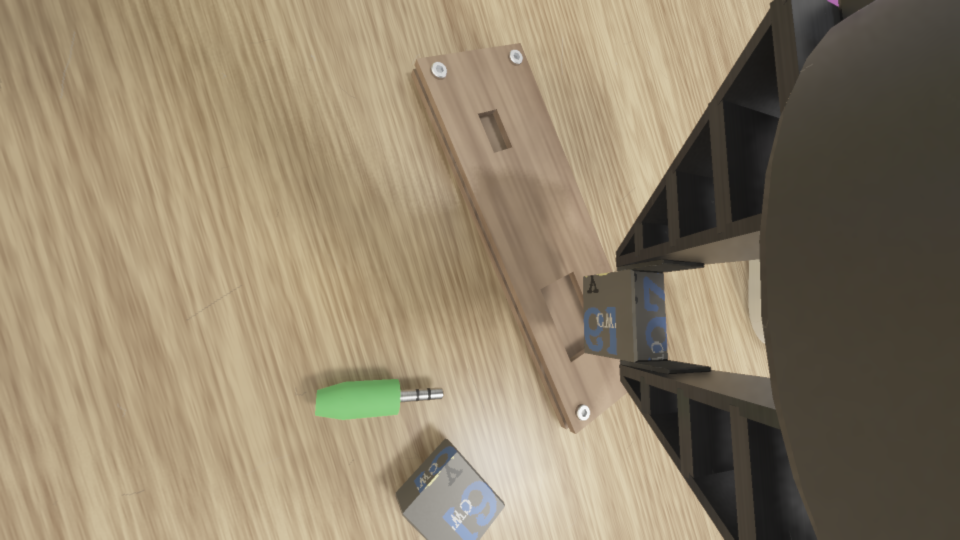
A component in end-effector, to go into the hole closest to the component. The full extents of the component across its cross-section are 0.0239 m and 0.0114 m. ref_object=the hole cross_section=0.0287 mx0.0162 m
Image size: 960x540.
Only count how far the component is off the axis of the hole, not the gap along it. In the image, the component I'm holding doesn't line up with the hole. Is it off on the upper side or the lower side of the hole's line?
upper

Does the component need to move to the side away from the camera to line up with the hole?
Yes

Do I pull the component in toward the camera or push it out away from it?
Push it out away from the camera, 2.0 mm.

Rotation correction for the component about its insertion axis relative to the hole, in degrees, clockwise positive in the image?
-27

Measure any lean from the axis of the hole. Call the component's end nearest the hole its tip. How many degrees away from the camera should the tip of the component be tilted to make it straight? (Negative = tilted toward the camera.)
-3°

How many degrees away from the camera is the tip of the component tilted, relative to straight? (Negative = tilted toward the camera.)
3°

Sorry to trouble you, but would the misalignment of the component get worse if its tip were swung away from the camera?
Yes
